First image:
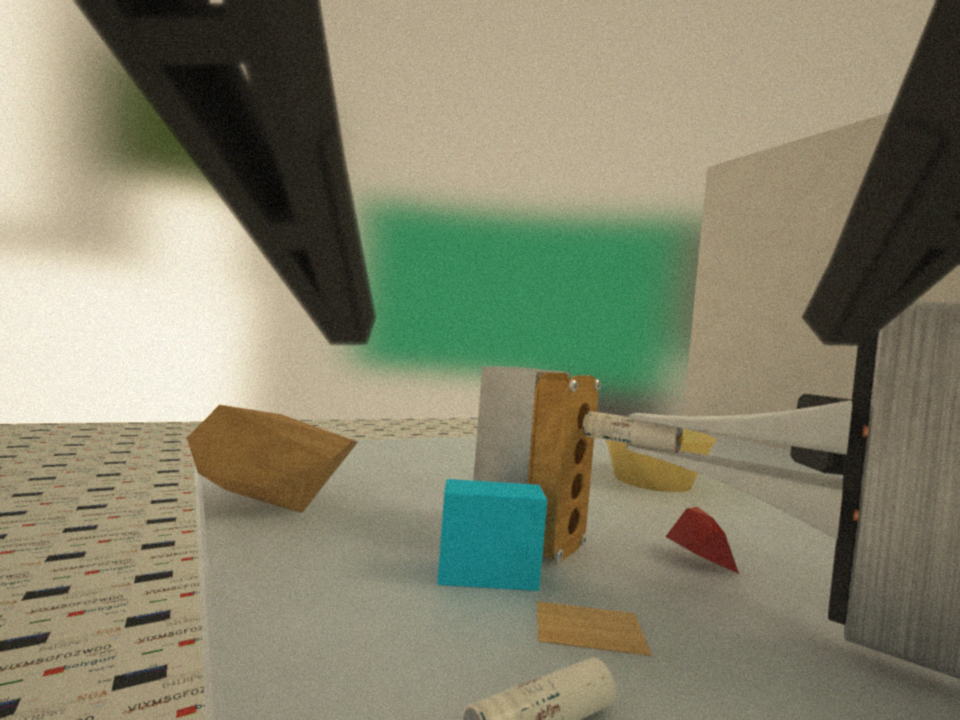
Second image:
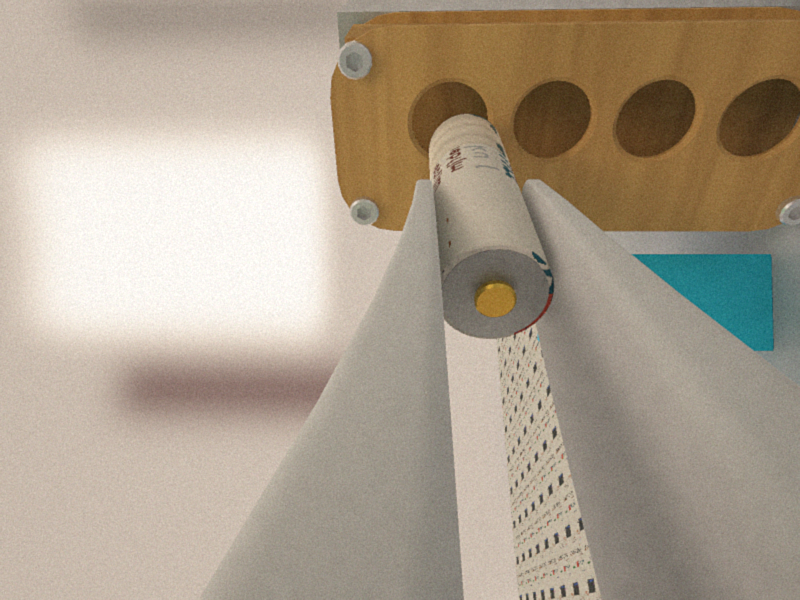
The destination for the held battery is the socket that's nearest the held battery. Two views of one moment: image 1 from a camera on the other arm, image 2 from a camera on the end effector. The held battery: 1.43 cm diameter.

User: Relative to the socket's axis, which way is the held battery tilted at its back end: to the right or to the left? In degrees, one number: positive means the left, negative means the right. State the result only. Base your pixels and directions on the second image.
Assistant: 0
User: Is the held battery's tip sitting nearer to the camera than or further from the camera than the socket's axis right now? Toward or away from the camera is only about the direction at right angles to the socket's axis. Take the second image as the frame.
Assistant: further
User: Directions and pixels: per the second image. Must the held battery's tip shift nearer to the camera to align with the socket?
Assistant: yes
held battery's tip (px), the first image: [587, 423]
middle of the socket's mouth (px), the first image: [584, 416]
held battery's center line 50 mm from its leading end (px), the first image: [679, 439]
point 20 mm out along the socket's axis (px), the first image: [617, 422]
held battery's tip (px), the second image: [464, 149]
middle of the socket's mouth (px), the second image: [450, 123]
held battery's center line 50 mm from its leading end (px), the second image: [494, 296]
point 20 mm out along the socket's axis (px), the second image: [455, 159]
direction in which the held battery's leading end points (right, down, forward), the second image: [0.03, -0.59, 0.81]
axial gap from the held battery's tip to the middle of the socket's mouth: 0.4 cm
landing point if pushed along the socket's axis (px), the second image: [463, 142]
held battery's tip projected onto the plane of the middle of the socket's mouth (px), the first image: [580, 422]
